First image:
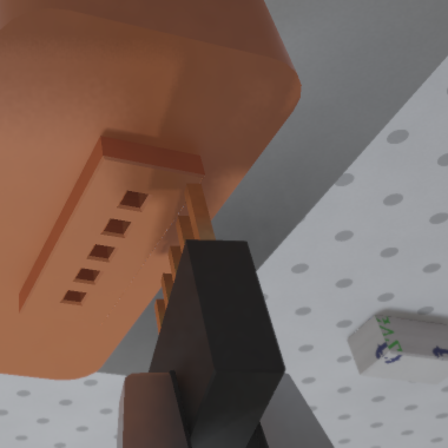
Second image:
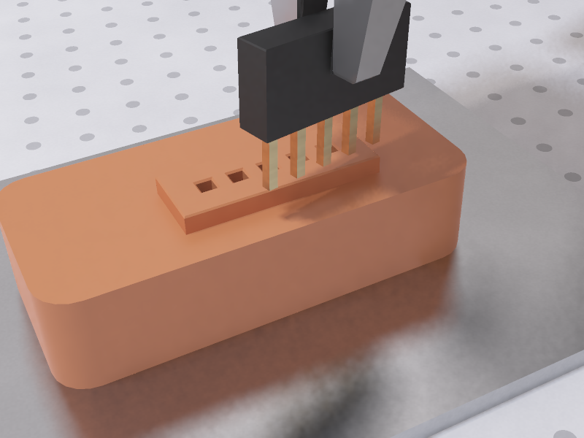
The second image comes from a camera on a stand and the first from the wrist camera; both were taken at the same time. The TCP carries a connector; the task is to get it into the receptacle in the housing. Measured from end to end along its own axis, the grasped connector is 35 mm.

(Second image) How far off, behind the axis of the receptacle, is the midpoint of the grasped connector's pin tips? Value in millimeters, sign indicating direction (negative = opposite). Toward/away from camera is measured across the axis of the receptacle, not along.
-5.0
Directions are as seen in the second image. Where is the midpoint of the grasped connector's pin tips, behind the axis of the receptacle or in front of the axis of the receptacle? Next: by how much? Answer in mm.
In front, 5.0 mm
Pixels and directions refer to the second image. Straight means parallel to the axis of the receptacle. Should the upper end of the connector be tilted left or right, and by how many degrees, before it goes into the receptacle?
Left, 2 degrees
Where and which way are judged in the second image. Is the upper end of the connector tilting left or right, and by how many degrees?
Right, 2 degrees
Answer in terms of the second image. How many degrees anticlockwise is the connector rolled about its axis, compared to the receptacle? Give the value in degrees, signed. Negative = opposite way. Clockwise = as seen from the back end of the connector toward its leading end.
14
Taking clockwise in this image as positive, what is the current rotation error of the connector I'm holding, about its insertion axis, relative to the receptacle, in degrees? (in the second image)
-14°
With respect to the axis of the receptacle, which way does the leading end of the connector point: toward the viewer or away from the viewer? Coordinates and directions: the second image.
Toward
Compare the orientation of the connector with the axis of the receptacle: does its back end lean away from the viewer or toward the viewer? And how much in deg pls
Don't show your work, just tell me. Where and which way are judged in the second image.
Away, 3°
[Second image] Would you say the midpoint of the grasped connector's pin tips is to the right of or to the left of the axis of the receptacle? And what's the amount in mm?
Right, 12.8 mm
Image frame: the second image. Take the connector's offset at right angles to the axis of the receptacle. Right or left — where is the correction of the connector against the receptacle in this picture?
Left
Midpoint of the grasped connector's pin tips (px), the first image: [175, 249]
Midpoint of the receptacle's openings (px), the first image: [102, 253]
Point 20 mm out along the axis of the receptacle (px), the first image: [113, 354]
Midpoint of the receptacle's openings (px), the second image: [268, 165]
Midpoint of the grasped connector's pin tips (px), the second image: [323, 163]
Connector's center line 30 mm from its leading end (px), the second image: [327, 40]
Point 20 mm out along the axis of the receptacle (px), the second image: [264, 91]
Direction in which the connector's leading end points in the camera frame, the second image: [-0.01, 0.83, 0.56]
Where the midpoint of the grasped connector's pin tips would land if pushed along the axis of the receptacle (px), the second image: [323, 176]
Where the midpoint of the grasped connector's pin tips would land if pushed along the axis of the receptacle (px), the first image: [172, 233]
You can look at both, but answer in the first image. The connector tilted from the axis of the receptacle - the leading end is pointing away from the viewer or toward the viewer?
Away
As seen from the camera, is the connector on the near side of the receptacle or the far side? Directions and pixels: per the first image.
near
